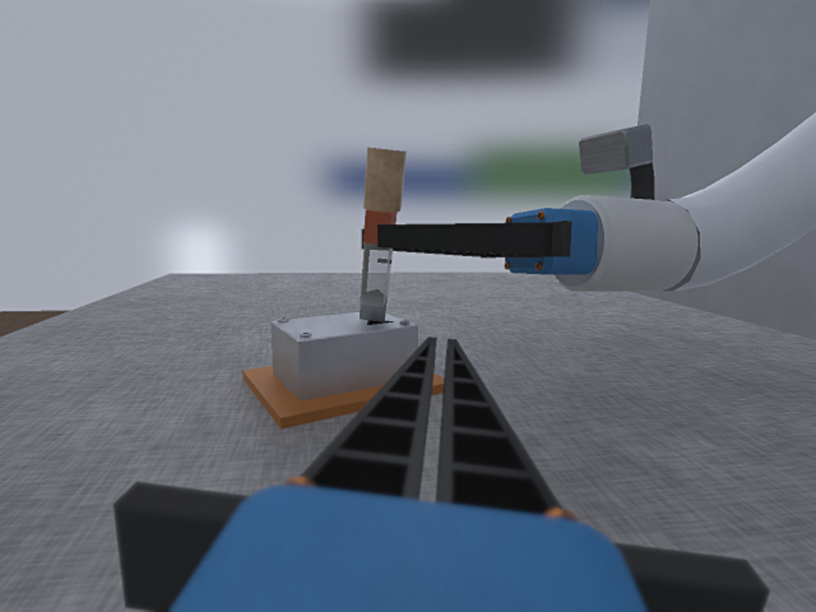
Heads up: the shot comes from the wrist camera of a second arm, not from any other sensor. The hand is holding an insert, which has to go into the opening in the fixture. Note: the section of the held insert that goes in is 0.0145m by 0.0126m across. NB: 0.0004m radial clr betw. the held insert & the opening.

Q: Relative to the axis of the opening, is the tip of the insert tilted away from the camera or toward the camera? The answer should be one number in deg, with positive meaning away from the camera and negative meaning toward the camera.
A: 8
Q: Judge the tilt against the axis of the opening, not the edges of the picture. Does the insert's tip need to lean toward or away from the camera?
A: It needs to lean toward the camera.
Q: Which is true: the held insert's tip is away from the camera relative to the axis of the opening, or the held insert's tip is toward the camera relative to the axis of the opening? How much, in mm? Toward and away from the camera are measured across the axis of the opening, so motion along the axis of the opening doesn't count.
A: Can't tell exactly from this view: probably between 9.0 mm toward and 5.0 mm away. A closer look or another angle would help.
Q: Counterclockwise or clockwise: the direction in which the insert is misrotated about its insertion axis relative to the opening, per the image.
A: clockwise
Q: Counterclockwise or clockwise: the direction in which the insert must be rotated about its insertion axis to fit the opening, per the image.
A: counterclockwise
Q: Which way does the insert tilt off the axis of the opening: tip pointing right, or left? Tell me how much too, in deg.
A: left, 4°
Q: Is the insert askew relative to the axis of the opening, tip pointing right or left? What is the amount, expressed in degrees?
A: left, 4°
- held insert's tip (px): (373, 318)
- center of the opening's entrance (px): (377, 321)
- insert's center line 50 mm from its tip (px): (380, 230)
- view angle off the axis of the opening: 77°
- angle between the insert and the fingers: 89°
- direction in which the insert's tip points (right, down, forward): [-0.10, 0.94, 0.31]
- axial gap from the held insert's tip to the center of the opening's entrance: 1.2 mm
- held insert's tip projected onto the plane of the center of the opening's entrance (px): (373, 320)
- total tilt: 9°
